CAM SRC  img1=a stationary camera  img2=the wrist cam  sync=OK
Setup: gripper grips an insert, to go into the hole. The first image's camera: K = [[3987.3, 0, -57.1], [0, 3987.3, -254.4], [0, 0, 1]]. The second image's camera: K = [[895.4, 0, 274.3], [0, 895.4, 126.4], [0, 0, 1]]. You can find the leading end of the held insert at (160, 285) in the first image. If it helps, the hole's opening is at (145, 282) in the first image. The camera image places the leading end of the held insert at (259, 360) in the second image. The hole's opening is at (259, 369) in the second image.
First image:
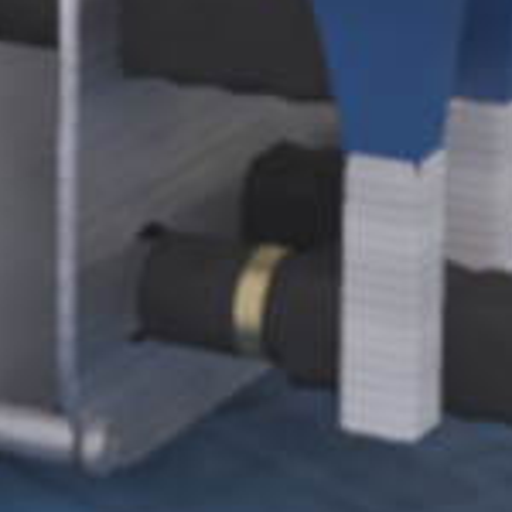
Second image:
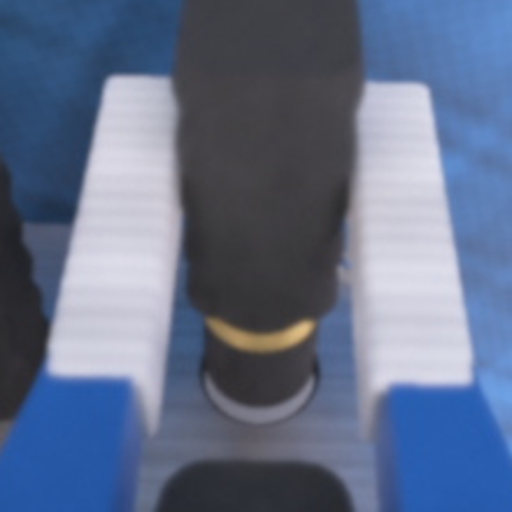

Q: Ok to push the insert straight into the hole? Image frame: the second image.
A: Yes. It's lined up and straight, so guide it straight in.
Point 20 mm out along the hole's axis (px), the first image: (315, 312)
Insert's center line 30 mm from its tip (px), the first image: (417, 332)
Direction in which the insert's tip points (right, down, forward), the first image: [-0.87, -0.10, 0.48]
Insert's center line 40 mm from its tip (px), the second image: (267, 91)
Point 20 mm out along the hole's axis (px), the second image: (262, 259)
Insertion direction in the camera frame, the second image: [-0.02, 0.72, 0.70]
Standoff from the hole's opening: 1.8 mm
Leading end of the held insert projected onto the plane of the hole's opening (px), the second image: (259, 368)
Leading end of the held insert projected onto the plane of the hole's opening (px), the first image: (145, 282)
